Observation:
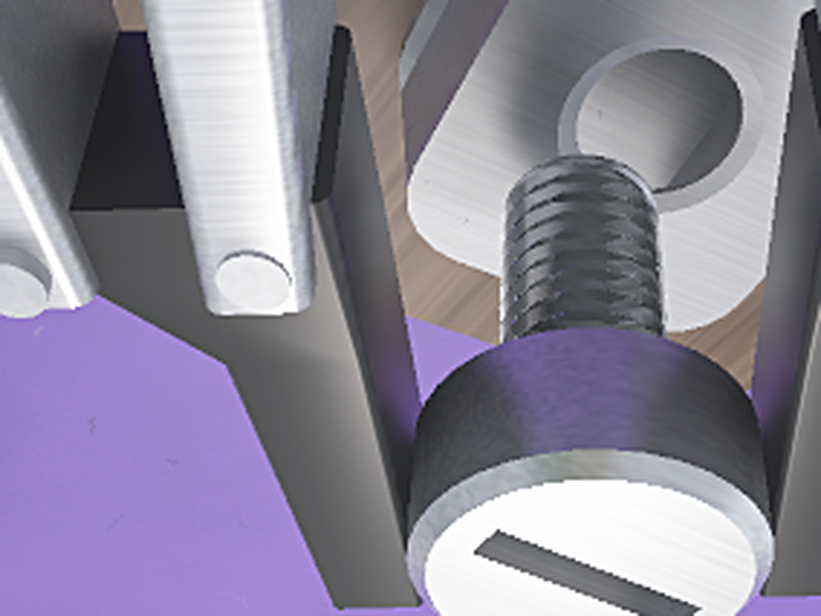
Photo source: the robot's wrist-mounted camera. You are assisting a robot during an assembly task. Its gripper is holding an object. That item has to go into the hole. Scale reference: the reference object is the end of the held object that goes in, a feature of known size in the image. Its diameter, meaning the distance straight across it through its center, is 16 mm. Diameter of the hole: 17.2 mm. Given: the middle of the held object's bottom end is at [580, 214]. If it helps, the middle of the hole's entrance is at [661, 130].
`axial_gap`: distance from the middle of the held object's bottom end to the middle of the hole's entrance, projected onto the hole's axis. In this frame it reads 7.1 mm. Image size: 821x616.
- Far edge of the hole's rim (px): [672, 196]

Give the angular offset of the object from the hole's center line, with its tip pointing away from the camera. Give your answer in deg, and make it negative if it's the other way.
0

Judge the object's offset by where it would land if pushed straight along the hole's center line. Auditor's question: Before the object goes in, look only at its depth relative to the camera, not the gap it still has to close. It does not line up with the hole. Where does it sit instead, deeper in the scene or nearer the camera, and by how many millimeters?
Deeper in the scene, 2 mm

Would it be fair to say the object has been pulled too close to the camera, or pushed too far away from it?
pushed
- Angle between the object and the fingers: 90°
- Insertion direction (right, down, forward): [-0.12, -0.82, 0.55]
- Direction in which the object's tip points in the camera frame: [-0.02, -0.84, 0.54]
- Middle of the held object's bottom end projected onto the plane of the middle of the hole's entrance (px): [572, 168]
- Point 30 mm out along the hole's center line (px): [711, 341]
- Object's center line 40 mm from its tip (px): [589, 539]
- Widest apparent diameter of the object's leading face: 144 px
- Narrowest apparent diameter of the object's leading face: 113 px

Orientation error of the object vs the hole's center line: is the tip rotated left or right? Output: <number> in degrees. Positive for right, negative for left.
6

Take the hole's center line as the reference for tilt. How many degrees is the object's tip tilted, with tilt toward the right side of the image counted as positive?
6°
